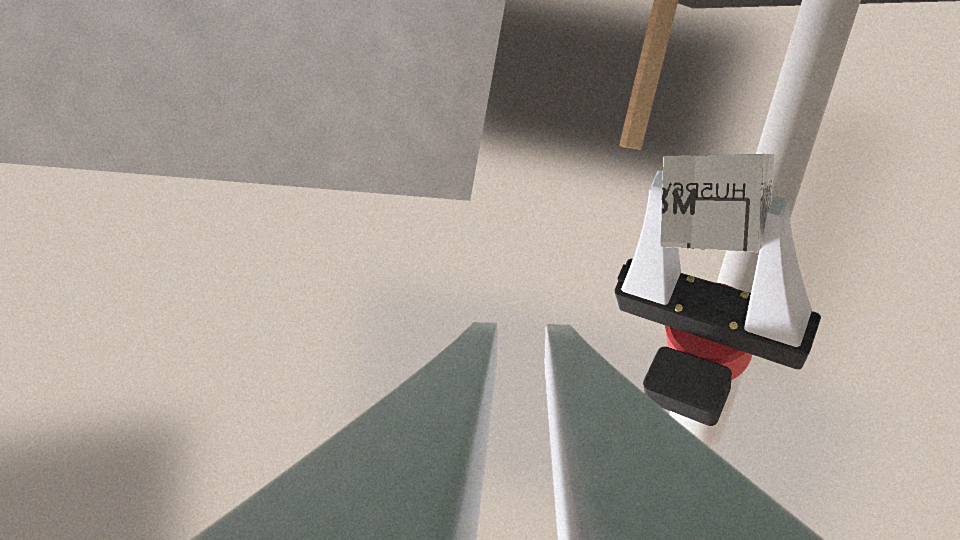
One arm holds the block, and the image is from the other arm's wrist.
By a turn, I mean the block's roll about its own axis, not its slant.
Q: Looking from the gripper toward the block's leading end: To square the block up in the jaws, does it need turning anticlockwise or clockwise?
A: anticlockwise
